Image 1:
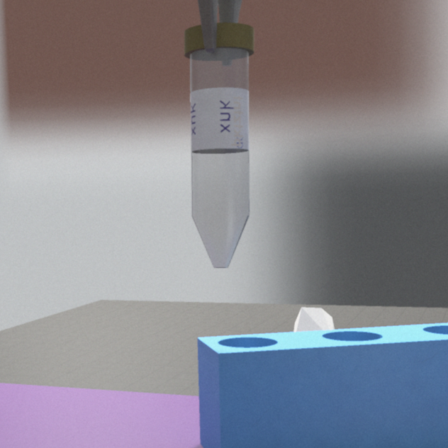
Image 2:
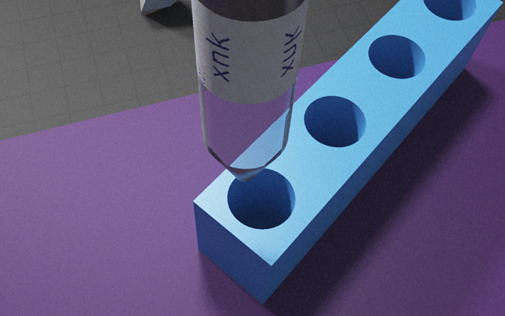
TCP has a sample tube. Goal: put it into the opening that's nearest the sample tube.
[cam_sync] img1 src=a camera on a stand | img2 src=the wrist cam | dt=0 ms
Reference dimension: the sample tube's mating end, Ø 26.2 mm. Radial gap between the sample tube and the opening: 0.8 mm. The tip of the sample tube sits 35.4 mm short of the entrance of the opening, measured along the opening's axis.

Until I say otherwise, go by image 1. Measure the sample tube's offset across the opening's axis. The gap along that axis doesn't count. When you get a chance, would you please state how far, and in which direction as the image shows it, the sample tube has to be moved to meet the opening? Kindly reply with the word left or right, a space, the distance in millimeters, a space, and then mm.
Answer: right 11 mm
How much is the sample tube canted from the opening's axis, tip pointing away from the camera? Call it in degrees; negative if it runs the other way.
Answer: -2.9
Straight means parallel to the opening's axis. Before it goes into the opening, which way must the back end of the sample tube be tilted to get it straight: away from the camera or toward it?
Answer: The back end must be tilted 2.9° toward the camera.
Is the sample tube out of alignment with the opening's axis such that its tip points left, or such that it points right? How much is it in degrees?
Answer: Left, 0.8°
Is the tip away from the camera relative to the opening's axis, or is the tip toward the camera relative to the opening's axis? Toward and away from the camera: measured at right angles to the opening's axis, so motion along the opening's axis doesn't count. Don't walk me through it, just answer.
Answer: Toward
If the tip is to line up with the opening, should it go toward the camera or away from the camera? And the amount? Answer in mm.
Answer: Away, 3 mm
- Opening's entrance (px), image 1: [247, 342]
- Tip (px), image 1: [220, 267]
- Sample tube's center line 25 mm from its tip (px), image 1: [220, 213]
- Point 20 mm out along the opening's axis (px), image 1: [246, 299]
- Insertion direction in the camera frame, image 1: [0.04, 0.99, 0.10]
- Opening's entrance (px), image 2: [261, 197]
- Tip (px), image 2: [244, 173]
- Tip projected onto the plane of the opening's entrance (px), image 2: [241, 216]
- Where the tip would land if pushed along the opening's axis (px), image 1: [222, 343]
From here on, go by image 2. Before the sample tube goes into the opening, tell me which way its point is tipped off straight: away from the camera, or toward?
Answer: Toward
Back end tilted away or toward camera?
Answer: away
